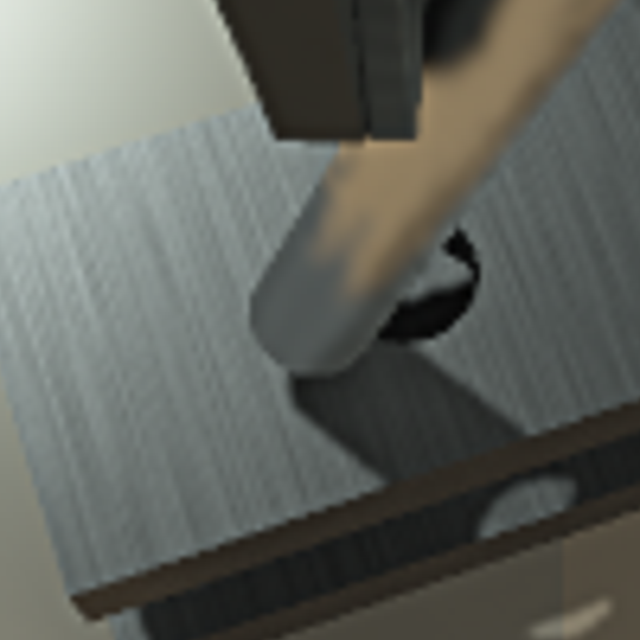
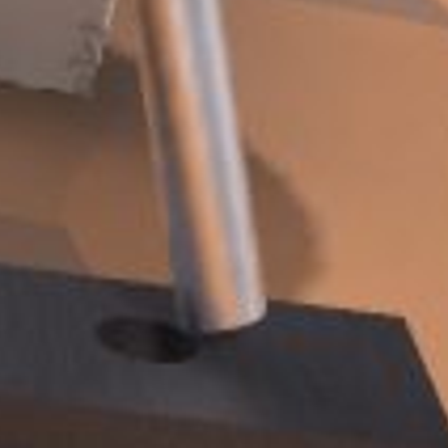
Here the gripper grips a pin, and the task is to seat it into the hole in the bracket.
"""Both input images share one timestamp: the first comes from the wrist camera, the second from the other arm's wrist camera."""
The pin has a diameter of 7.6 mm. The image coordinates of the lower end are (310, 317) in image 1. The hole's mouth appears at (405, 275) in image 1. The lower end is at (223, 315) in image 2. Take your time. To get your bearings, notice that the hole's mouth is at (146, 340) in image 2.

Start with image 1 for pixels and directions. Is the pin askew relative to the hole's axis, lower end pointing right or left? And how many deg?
21 deg left
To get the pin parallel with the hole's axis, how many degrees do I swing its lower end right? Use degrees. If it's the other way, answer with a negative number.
21
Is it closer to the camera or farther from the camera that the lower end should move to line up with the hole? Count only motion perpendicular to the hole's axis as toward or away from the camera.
farther
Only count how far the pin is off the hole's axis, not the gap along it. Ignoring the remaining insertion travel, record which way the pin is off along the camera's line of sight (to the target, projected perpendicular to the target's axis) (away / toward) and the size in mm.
Toward, 2.2 mm
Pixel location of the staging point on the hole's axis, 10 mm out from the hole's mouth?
(390, 207)
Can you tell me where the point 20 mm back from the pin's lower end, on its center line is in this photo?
(404, 177)
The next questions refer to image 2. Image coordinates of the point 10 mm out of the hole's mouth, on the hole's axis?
(171, 233)
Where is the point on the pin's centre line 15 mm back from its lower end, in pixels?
(197, 149)
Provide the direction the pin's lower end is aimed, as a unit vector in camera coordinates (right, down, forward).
[0.23, 0.88, 0.42]
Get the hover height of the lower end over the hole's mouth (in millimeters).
2.5
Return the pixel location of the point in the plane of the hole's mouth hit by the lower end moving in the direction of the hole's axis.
(217, 341)
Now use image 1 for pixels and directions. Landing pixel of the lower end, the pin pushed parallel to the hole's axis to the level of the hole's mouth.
(315, 332)
